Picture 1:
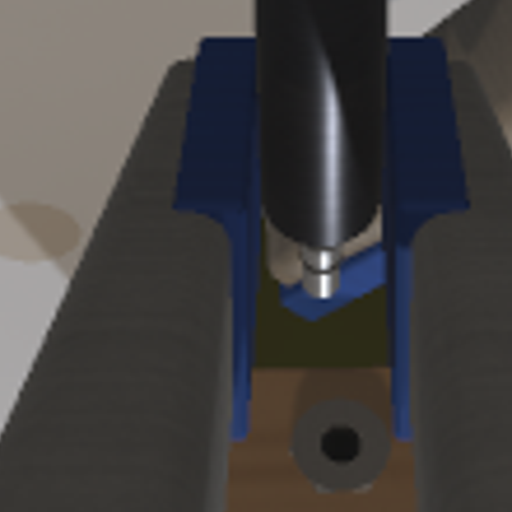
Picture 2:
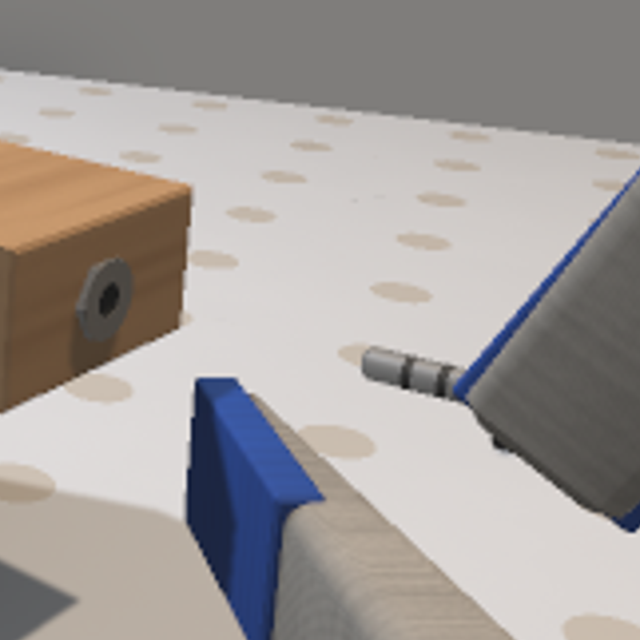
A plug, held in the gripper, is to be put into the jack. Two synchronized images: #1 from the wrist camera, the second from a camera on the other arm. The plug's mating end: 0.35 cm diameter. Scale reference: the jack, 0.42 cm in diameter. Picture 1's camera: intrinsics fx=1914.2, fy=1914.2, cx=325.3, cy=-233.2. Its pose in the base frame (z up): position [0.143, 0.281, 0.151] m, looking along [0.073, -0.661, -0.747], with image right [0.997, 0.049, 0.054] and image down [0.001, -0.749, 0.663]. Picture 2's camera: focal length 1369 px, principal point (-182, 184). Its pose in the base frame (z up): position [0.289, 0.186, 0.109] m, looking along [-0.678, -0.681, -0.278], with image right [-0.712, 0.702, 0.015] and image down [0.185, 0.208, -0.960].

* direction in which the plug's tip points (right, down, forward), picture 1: [0.00, 0.73, 0.69]
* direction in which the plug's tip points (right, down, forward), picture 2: [-0.74, -0.17, 0.66]
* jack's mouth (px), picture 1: (340, 444)
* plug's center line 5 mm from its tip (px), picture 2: (414, 373)
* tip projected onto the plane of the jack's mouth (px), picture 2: (125, 288)
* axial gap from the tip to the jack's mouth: 29 mm
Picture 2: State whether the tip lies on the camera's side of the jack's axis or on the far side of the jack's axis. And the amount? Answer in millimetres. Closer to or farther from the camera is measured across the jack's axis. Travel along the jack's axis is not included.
far side, 3 mm
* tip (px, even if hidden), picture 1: (321, 283)
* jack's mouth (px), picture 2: (108, 300)
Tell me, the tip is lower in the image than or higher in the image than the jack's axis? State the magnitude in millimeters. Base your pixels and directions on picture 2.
higher, 2 mm
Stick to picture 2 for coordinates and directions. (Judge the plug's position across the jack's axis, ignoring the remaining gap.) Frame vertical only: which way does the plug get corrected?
Toward the bottom
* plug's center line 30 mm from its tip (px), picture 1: (321, 78)
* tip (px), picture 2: (365, 361)
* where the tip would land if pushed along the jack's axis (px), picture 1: (307, 450)
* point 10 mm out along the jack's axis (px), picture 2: (184, 323)
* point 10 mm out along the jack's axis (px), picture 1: (346, 390)
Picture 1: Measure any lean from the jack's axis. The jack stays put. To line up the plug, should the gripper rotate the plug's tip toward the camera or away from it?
Rotate the tip 2° toward the camera.
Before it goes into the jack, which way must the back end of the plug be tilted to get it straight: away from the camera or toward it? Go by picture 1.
The back end must be tilted 2° away from the camera.
